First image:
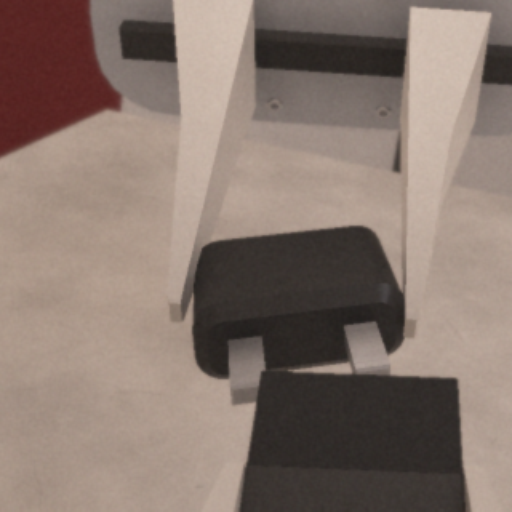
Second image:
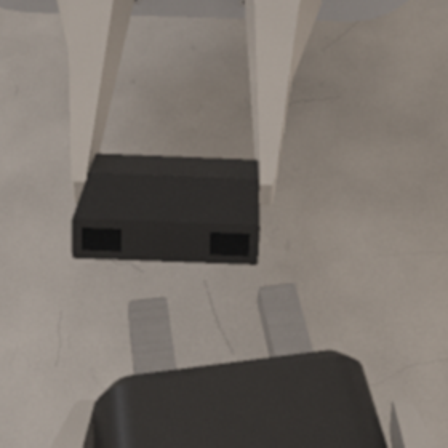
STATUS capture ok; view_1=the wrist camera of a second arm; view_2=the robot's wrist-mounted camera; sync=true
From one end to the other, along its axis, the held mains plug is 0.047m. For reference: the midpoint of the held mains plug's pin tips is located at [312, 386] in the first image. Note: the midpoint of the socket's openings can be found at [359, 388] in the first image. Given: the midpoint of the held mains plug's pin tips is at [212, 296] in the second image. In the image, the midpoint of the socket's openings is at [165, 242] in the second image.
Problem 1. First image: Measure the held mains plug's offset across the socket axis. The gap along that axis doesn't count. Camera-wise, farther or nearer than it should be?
Farther
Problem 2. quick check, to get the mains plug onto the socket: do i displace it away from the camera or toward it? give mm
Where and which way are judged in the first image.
toward the camera, 8 mm
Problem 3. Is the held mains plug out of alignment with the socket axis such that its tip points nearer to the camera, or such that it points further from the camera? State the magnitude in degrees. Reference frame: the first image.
21° nearer
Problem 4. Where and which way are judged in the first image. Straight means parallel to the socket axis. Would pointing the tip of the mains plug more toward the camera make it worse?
Yes
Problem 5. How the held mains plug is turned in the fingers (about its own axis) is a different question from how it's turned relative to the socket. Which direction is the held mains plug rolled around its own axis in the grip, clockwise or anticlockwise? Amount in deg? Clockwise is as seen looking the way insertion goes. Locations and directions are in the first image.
6° clockwise
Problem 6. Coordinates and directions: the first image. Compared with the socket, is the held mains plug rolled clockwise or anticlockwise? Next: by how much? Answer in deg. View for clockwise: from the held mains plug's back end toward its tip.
1° clockwise
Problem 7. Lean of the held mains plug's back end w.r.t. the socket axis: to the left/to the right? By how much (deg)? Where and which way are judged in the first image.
11° left
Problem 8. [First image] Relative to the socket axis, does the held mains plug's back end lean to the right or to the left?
Left
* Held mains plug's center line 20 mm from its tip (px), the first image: [300, 325]
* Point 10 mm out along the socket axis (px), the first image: [361, 338]
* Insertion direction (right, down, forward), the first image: [-0.04, 0.59, -0.81]
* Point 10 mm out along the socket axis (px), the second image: [160, 276]
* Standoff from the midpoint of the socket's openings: 5 mm
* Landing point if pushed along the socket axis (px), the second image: [213, 279]
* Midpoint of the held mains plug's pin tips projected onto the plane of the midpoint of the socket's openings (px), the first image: [309, 411]
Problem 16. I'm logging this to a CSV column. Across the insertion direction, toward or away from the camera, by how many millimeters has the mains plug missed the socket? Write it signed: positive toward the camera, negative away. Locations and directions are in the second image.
-7
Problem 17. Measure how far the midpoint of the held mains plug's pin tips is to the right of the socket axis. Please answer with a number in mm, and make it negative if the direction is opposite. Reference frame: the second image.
+9
